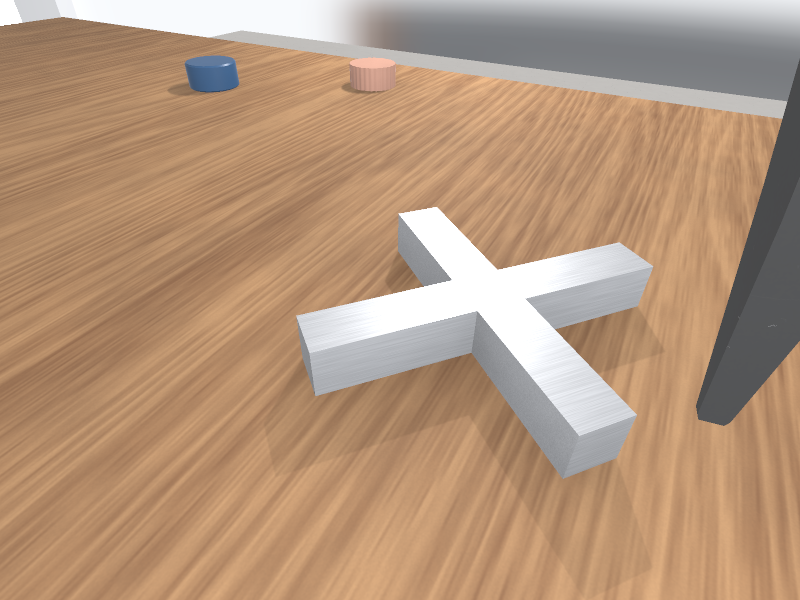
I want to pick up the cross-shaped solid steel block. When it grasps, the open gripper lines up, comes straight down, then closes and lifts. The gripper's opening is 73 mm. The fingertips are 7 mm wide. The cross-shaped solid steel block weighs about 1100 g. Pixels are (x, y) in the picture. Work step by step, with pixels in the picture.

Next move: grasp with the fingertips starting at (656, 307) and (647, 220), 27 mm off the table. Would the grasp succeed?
Way in: clear.
Between the pads: nothing. They close 4 mm short of it.
Answer: No.
